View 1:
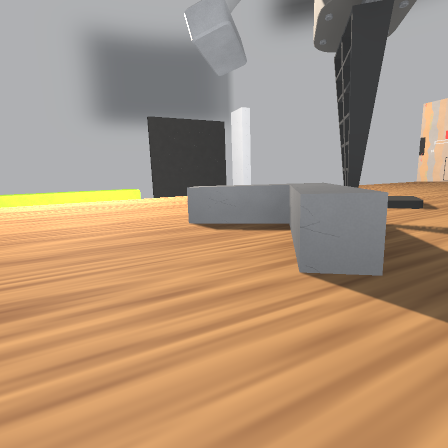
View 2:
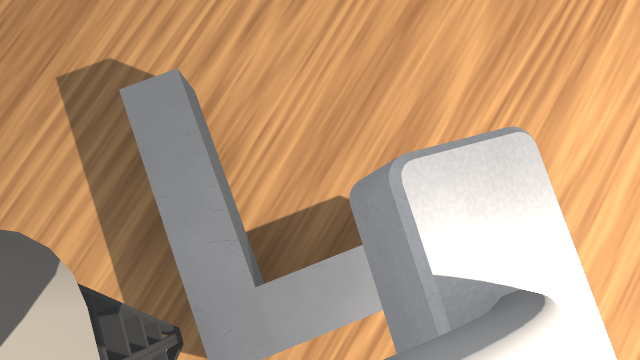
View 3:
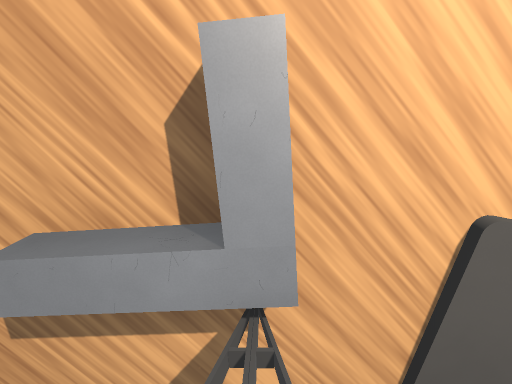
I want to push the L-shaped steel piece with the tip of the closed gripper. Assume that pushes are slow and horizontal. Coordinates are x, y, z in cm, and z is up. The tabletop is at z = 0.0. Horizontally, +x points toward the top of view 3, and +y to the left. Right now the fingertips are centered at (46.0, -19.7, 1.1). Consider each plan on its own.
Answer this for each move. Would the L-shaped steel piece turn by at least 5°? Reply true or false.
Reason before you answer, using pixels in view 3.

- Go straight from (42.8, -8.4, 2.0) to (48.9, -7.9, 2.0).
Center of mass: (186, 223)
Path: (45, 364) to (10, 264)
Looking along the push, its line passes 8.7 cm left of the center of mass.
Pushing on the left turns it clockwise.
Answer: true

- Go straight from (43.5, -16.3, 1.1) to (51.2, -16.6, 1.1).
Center of mass: (186, 223)
Path: (192, 345) to (190, 216)
Looking along the push, its line passes 0.1 cm right of the center of mass.
That leaves almost no lever to turn it.
Answer: false

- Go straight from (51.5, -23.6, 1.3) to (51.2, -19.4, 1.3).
Center of mass: (186, 223)
Path: (339, 214) to (248, 219)
Looking along the push, its line passes 0.1 cm left of the center of mass.
That leaves almost no lever to turn it.
Answer: false

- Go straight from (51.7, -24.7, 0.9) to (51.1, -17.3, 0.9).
Center of mass: (186, 223)
Path: (360, 208) to (206, 217)
The line of the push goes through the center of mass.
That leaves almost no lever to turn it.
Answer: false

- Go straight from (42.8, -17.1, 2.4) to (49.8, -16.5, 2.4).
Center of mass: (186, 223)
Path: (203, 377) to (182, 254)
Looking along the push, its line passes 0.1 cm left of the center of mass.
That leaves almost no lever to turn it.
Answer: false

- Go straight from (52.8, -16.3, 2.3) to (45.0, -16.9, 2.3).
Center of mass: (186, 223)
Path: (172, 190) to (198, 342)
Looking along the push, its line passes 0.1 cm right of the center of mass.
That leaves almost no lever to turn it.
Answer: false
